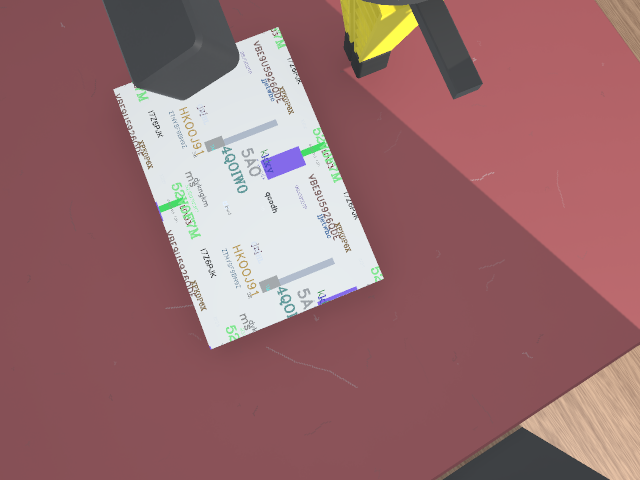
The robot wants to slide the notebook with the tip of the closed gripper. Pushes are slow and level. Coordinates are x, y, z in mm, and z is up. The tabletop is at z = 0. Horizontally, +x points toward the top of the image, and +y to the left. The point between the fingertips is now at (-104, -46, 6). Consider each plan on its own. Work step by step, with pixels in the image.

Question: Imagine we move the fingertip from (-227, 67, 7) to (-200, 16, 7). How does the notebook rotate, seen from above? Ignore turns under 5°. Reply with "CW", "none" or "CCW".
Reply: Center of mass: (247, 184)
Path: (139, 291) to (244, 236)
Looking along the push, its line passes 23 mm right of the center of mass.
Pushing on the right turns it counterclockwise.
Answer: CCW

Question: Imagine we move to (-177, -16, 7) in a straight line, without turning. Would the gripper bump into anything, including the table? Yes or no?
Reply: Path of the gripper's tip: (365, 57) to (308, 193)
Height above the table: 6 mm to 7 mm
After 41 mm, a finger hits the notebook at (314, 117).
Answer: Yes

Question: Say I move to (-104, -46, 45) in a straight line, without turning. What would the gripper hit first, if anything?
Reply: Path of the gripper's tip: (365, 57) to (372, 16)
Height above the table: 6 mm to 45 mm
Nothing is in the way.
Answer: Nothing

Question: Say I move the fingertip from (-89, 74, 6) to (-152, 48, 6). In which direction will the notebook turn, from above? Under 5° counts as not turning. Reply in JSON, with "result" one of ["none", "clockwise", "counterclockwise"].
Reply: Center of mass: (247, 184)
Path: (139, 30) to (183, 146)
Looking along the push, its line passes 23 mm right of the center of mass.
Pushing on the right turns it counterclockwise.
Answer: {"result": "counterclockwise"}

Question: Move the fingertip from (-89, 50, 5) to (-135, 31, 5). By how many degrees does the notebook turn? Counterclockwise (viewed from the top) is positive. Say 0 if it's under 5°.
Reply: Center of mass: (247, 184)
Path: (184, 31) to (217, 113)
Looking along the push, its line passes 1 mm right of the center of mass.
That leaves almost no lever to turn it.
Answer: 0

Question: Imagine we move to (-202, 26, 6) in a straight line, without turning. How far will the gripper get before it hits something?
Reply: Path of the gripper's tip: (365, 57) to (223, 242)
Height above the table: 6 mm to 6 mm
After 34 mm, a finger hits the notebook at (305, 94).
Answer: About 34 mm
